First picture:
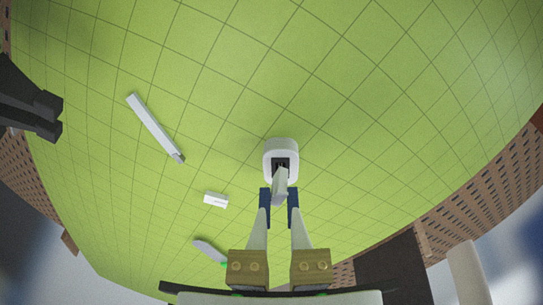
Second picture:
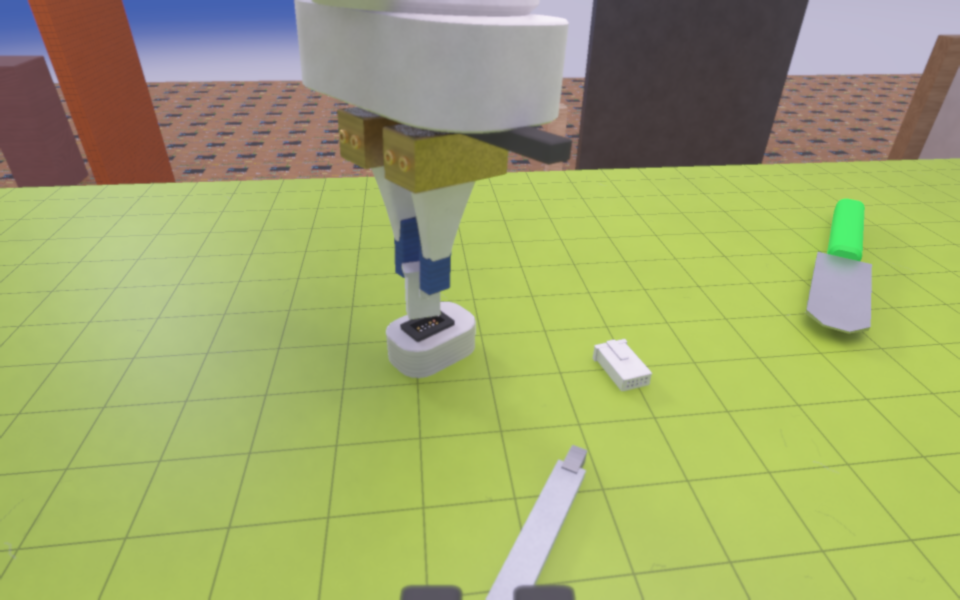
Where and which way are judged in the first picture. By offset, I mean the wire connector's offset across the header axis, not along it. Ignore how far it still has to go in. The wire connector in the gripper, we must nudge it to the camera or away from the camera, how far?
Away from the camera, 2 mm.
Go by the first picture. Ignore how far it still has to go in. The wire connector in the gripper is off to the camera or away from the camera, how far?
To the camera, 2 mm.
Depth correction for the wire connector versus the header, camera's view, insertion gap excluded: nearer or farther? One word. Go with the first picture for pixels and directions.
farther
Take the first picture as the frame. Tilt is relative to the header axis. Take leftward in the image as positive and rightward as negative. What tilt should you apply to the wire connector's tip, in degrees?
2.9°
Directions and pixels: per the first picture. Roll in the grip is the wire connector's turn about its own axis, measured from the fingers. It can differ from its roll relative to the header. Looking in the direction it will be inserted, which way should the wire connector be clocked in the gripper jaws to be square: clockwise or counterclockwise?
Counterclockwise
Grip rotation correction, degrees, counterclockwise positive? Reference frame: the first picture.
+24.1°
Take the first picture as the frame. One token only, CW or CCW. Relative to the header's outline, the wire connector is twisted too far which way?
CW
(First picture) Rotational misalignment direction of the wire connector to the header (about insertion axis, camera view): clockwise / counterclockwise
clockwise
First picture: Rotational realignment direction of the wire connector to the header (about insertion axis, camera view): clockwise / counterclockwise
counterclockwise
